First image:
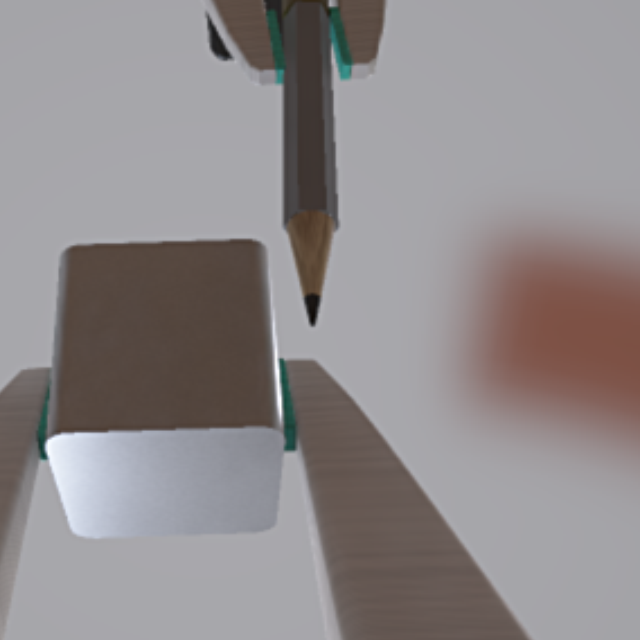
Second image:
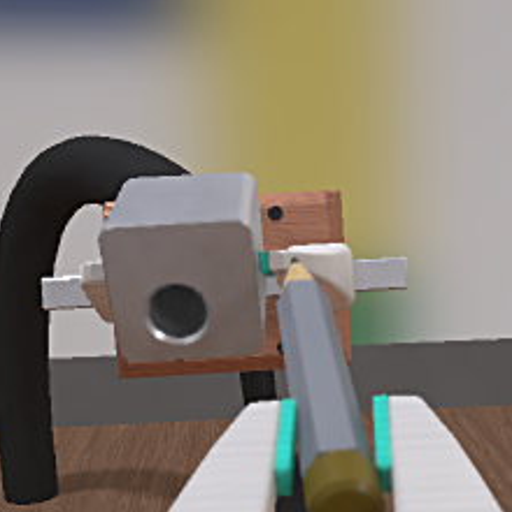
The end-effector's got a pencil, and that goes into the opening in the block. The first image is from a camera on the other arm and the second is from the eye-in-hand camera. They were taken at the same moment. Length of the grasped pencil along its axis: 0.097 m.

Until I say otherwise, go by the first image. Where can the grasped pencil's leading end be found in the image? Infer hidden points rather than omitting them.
[312, 324]

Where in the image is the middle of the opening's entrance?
[154, 289]

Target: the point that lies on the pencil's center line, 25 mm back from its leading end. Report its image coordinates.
[310, 220]

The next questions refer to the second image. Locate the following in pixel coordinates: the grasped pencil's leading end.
[294, 259]

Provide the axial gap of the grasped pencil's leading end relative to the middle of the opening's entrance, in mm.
0

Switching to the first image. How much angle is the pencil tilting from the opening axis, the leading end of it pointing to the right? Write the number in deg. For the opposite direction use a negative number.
-4

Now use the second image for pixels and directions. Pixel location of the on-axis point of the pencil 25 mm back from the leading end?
[303, 305]

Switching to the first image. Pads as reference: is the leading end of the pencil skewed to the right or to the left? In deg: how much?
7° left

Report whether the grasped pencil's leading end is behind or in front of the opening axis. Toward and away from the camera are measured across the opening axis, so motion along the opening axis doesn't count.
Behind

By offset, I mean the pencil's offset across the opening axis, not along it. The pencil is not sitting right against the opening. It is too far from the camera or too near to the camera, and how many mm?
Too far from the camera, by 12 mm.

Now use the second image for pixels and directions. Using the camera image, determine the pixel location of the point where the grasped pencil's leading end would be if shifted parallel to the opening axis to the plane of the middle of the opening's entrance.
[294, 259]

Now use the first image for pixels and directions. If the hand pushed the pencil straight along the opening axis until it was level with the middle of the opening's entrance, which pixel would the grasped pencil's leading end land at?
[312, 325]

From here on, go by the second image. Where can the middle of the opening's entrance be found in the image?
[177, 313]

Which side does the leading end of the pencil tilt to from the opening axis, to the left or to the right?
Left

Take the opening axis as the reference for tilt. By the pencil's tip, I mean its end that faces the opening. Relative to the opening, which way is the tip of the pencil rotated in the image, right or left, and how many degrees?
Left, 4 degrees
